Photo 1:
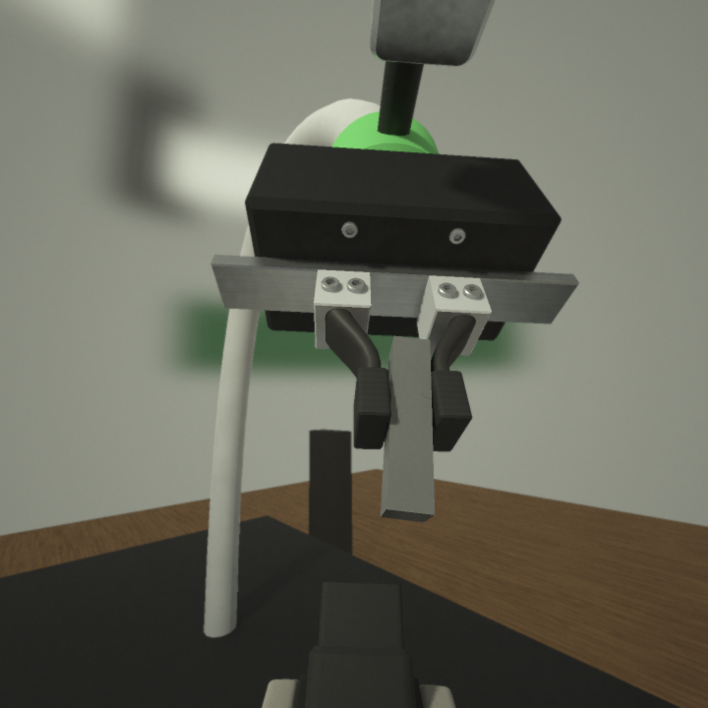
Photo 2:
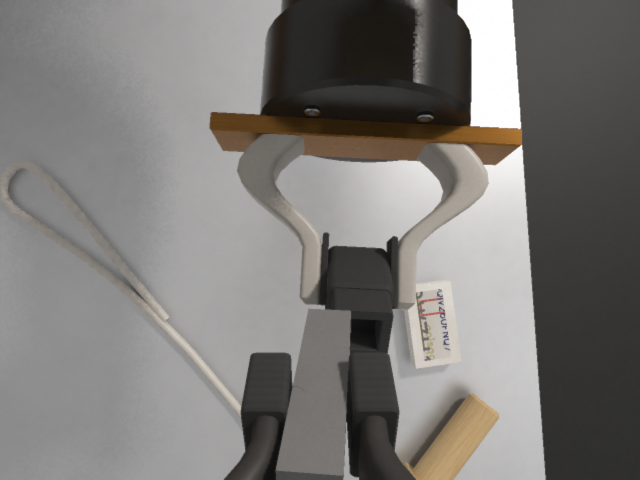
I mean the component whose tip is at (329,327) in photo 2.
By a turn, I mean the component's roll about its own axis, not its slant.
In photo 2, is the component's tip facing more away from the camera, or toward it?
Away
